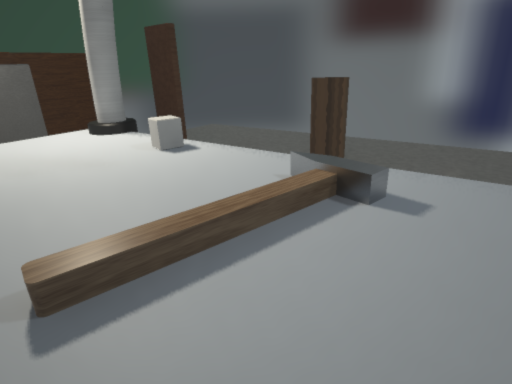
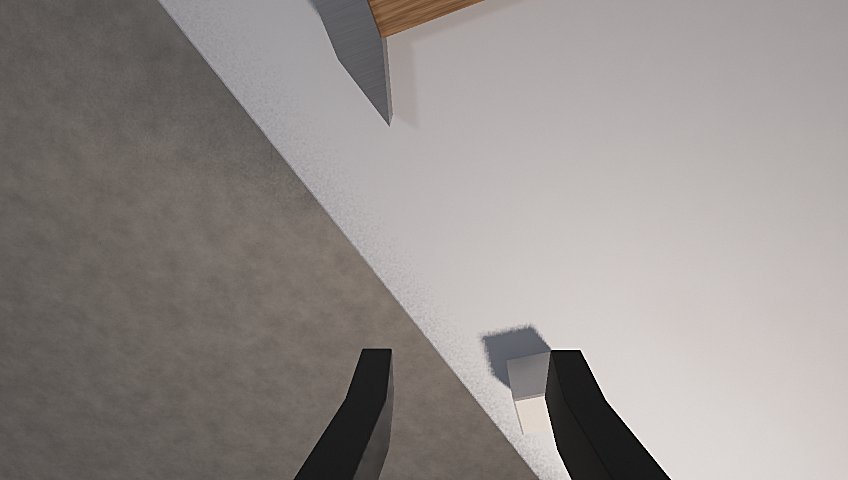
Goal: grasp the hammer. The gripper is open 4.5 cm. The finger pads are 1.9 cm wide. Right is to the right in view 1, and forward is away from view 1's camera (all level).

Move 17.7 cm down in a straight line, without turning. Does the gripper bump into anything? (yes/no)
no
